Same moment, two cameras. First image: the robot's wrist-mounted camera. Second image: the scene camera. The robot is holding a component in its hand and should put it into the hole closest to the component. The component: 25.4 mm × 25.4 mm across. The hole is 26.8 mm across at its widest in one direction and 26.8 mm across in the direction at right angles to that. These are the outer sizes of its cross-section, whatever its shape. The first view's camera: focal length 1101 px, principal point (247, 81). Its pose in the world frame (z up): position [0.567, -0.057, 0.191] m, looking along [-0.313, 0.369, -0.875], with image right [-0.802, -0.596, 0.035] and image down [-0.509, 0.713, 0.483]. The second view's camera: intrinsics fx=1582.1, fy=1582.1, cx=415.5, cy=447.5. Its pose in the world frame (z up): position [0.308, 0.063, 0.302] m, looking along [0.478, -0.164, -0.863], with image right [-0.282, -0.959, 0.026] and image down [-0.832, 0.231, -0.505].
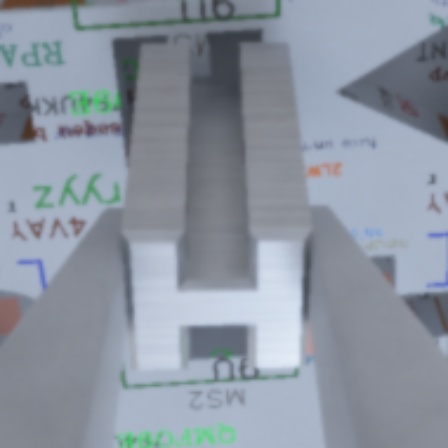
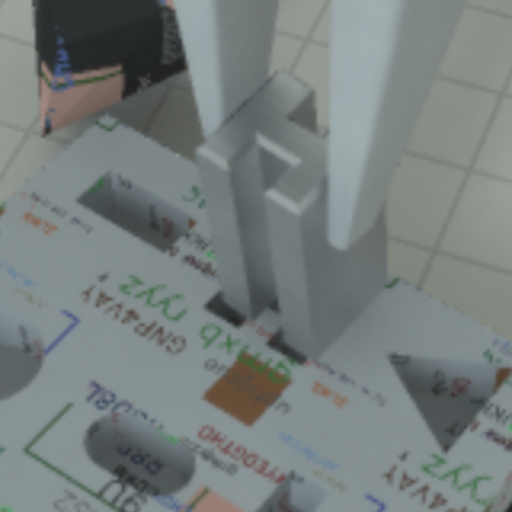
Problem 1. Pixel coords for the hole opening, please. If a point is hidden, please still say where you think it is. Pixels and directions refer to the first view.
(193, 101)
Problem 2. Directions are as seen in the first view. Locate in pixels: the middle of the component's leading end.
(215, 101)
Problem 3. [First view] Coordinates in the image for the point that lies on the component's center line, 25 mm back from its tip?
(216, 184)
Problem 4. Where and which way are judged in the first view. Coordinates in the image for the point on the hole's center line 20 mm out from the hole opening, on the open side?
(191, 154)
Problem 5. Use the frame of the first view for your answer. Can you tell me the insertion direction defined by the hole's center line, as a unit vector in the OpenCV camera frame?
[-0.03, -0.42, 0.91]
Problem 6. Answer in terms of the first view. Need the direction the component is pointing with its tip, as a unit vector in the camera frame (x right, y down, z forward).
[-0.03, -0.52, 0.86]
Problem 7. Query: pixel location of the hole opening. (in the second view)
(288, 297)
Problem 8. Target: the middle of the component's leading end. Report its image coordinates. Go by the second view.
(306, 296)
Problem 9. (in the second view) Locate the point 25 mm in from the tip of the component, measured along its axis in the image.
(298, 227)
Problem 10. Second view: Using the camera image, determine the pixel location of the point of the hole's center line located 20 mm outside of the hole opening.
(288, 237)
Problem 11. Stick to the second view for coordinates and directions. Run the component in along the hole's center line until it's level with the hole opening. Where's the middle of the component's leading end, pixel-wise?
(306, 303)
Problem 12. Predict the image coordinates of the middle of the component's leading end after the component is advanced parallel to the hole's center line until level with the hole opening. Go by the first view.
(215, 95)
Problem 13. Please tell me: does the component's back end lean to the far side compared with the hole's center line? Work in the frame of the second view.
No
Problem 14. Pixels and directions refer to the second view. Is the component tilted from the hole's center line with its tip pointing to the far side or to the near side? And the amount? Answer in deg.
5° to the far side
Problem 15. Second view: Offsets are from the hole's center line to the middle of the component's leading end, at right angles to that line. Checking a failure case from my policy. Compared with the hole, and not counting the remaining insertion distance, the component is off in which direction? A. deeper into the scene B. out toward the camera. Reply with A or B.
B
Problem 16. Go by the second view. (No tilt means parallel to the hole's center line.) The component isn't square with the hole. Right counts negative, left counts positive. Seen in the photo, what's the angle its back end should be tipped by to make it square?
-4°
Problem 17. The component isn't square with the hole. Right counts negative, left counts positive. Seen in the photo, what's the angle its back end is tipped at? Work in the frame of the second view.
4°
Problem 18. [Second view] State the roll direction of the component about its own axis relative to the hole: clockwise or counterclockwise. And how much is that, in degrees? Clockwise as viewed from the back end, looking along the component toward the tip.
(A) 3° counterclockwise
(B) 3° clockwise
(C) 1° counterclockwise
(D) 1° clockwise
B
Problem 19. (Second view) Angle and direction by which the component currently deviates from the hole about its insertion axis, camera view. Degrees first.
3° clockwise
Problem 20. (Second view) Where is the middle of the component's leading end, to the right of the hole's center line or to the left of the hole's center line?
Right
